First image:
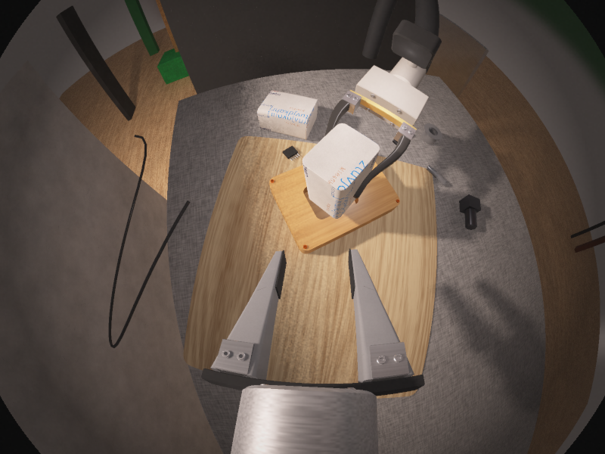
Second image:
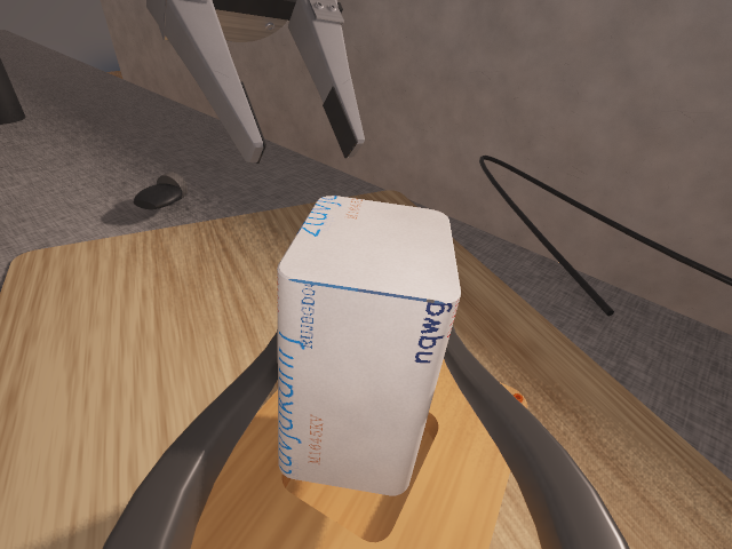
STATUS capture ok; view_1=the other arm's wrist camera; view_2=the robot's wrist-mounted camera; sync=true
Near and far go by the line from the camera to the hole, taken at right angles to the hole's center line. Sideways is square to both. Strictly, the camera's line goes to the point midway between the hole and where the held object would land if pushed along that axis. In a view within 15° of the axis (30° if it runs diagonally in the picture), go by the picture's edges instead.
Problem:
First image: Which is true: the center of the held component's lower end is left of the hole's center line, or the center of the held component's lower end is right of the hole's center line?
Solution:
right

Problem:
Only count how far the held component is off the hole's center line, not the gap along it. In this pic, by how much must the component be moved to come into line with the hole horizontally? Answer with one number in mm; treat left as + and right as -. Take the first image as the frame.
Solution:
+5.3 mm
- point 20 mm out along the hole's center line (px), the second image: [367, 420]
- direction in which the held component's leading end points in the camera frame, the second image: [-0.11, 0.85, 0.51]

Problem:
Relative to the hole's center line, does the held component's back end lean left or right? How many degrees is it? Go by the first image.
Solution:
5° left

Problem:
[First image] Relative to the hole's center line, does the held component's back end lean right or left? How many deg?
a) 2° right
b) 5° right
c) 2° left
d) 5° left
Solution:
d
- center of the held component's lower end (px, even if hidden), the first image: [337, 190]
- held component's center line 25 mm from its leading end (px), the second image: [359, 371]

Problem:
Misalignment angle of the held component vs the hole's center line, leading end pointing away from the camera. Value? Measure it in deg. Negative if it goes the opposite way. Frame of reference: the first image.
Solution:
5

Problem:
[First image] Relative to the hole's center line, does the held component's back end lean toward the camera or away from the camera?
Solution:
toward
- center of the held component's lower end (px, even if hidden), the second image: [352, 417]
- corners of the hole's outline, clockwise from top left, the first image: [301, 189], [342, 172], [360, 201], [318, 221]
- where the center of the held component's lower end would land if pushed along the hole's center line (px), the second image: [351, 446]

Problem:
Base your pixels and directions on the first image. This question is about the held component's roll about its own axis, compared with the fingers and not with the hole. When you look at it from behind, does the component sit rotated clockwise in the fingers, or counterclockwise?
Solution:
clockwise
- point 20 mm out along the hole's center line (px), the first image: [333, 188]
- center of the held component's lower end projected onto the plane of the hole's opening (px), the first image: [334, 198]

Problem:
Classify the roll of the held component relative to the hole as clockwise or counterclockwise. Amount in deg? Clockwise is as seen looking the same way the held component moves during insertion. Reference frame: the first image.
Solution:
22° counterclockwise

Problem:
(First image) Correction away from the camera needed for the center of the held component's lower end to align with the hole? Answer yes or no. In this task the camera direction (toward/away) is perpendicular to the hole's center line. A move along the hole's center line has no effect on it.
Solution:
yes

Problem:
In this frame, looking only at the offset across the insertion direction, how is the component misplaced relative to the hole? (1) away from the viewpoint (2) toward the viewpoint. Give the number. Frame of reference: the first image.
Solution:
2
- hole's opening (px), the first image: [331, 195]
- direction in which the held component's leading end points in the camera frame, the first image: [0.10, 0.24, 0.96]
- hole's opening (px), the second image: [364, 448]

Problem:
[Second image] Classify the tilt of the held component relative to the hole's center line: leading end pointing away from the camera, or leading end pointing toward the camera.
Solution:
toward

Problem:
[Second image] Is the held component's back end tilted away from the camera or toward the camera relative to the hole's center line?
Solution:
away
